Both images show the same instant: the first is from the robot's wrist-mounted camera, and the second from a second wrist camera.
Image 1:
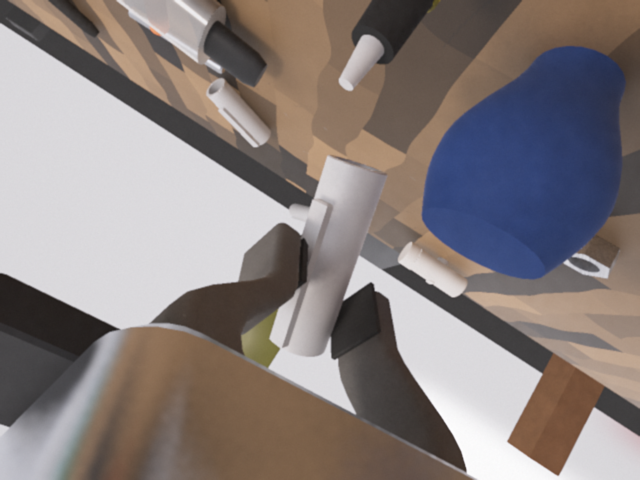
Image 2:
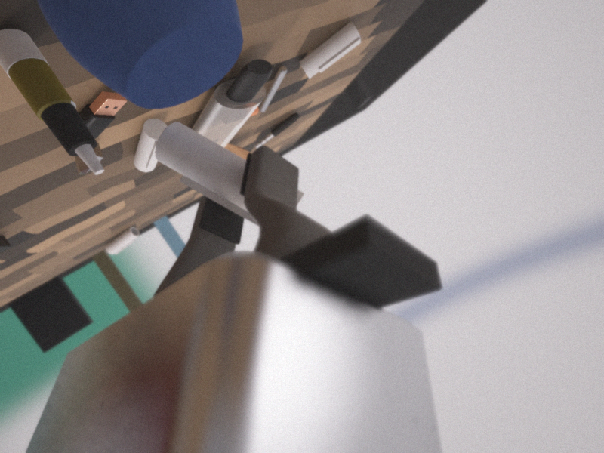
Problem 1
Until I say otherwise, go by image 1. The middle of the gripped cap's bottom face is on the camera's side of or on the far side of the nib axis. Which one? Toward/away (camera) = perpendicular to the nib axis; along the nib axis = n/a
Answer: Far side

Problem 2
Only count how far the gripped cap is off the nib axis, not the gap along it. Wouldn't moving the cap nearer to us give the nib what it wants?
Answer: Yes

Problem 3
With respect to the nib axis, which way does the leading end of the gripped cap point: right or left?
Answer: Left

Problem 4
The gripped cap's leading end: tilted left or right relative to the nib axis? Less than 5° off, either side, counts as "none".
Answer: Left

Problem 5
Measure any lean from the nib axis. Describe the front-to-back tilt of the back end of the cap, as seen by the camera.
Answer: Leaning away from the camera
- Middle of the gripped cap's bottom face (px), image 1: (357, 164)
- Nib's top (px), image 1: (345, 84)
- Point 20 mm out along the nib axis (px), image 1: (286, 170)
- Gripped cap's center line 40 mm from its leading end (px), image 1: (309, 309)
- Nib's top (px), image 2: (99, 172)
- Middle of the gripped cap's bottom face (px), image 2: (168, 141)
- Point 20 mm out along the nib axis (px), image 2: (133, 221)
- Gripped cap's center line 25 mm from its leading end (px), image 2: (231, 177)
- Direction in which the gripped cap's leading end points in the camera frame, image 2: [-0.87, -0.49, 0.00]
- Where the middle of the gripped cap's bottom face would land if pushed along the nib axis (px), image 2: (163, 133)
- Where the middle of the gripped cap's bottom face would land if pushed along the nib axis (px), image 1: (365, 152)
